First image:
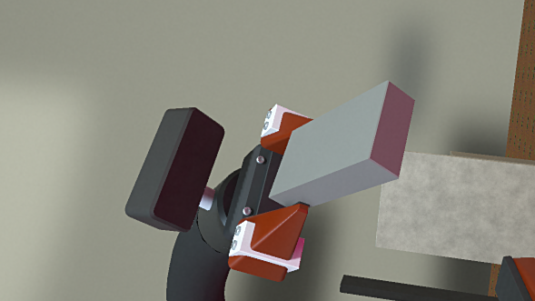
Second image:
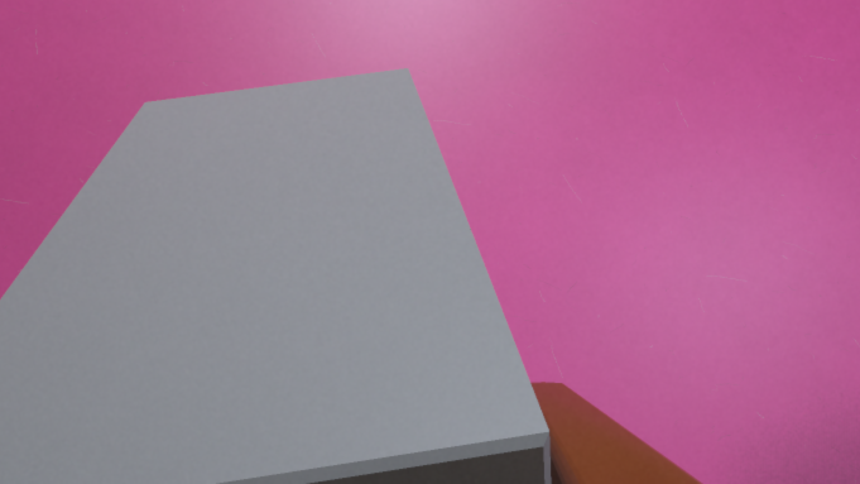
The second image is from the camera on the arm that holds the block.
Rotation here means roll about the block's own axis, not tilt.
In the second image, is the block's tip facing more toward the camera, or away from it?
away

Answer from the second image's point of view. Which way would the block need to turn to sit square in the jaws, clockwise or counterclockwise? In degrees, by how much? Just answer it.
6 degrees clockwise

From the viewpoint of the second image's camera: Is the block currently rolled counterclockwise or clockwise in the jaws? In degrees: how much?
6 degrees counterclockwise

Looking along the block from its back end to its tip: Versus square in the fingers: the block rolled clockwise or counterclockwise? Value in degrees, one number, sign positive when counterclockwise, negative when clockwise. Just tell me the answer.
6

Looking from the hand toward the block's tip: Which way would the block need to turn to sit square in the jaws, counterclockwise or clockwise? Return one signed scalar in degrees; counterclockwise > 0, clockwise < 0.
-6
